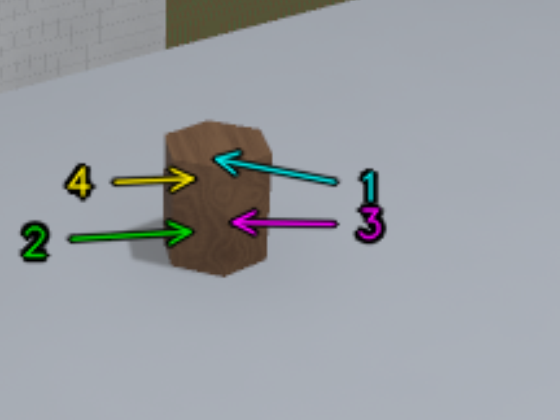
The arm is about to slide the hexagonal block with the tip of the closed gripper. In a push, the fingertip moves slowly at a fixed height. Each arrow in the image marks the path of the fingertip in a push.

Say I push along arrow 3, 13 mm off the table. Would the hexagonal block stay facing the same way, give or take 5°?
No
